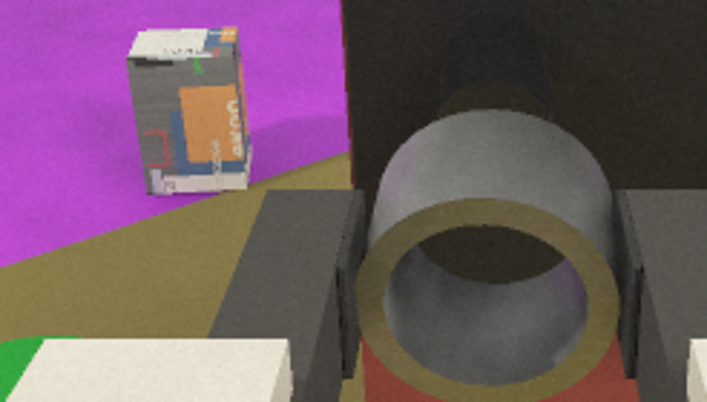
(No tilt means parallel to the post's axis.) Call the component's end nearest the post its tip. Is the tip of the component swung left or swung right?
It's swung right.
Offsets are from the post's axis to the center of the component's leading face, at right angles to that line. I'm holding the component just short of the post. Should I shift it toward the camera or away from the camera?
I should shift it toward the camera.
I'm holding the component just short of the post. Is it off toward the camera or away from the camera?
It's off away from the camera.
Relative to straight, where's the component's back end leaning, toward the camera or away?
It's leaning away from the camera.
